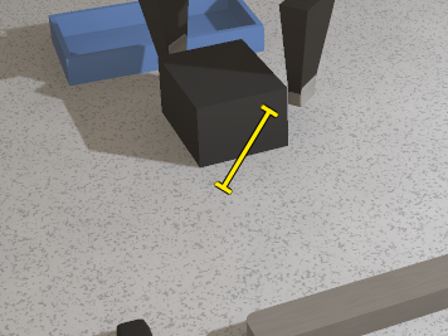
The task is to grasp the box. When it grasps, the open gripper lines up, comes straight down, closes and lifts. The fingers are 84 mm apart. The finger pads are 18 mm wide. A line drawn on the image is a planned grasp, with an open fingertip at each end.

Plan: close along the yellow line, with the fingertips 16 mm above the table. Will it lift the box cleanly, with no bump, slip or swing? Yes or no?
No
